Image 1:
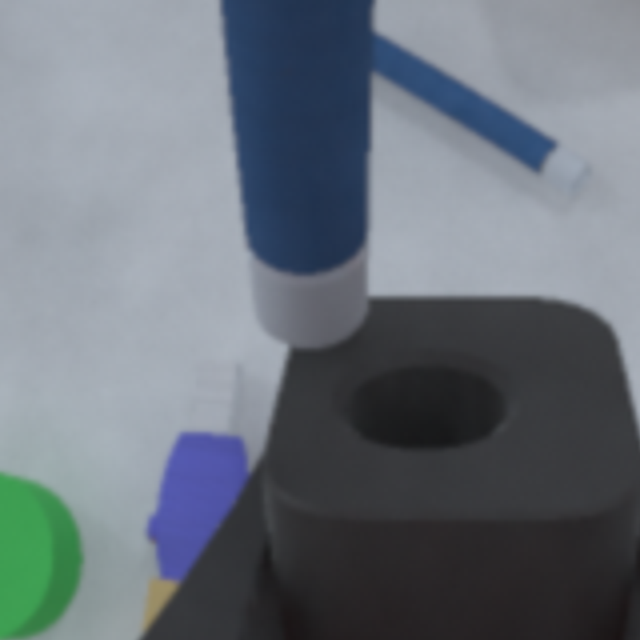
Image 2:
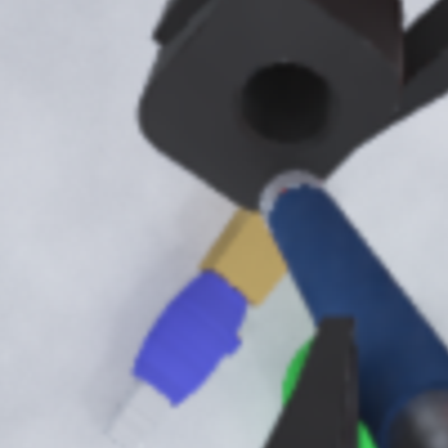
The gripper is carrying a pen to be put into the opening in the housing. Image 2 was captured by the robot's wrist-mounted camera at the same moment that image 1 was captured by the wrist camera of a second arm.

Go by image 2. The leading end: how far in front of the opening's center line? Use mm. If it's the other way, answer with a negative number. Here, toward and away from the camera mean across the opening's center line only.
-11.5
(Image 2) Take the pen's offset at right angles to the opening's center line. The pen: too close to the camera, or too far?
Too far
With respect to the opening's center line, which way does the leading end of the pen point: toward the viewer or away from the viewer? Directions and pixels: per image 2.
away
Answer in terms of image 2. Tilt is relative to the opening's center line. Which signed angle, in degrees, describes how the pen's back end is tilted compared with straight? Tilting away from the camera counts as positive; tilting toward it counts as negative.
-23°
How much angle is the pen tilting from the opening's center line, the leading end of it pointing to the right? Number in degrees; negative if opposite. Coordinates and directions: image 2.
-9
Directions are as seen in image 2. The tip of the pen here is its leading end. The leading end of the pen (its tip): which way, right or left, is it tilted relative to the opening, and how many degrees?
Left, 9°
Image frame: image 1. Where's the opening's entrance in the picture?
[425, 396]
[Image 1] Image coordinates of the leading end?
[311, 310]
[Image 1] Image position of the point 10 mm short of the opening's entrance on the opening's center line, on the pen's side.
[423, 256]
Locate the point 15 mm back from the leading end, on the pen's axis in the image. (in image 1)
[303, 159]
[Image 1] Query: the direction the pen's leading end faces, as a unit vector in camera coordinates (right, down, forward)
[-0.09, 0.42, 0.90]
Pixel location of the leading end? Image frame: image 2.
[294, 203]
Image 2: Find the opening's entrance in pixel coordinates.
[285, 107]
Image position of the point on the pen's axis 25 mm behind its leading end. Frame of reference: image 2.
[327, 257]
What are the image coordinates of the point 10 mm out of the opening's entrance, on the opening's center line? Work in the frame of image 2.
[277, 153]
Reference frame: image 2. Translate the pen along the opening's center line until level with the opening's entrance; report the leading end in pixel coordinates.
[295, 194]
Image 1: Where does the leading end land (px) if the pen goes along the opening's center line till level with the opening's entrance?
[313, 333]
